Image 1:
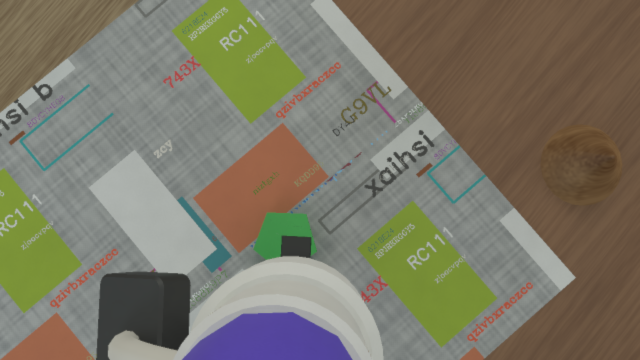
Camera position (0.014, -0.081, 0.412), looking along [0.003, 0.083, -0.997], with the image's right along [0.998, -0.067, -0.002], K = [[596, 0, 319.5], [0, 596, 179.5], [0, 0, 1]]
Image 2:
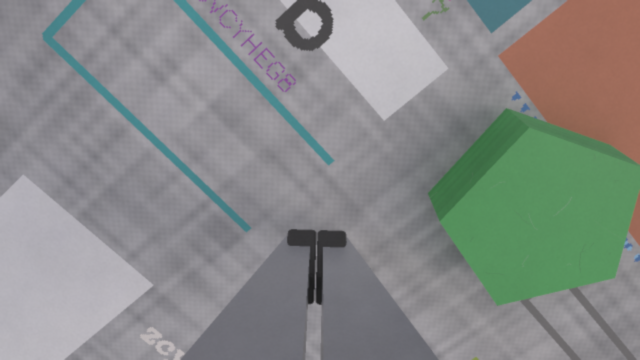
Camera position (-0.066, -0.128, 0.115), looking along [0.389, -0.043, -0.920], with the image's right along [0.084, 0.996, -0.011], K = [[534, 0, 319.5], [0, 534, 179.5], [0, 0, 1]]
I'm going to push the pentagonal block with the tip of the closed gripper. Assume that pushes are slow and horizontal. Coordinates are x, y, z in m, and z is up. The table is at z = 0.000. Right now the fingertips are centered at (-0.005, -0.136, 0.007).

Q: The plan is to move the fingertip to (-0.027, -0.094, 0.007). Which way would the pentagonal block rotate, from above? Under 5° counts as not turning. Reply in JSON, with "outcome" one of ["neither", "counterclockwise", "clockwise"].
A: {"outcome": "clockwise"}

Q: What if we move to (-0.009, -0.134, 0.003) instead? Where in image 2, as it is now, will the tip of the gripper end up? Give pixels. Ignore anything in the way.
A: (322, 218)

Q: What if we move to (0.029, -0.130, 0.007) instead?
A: (348, 358)
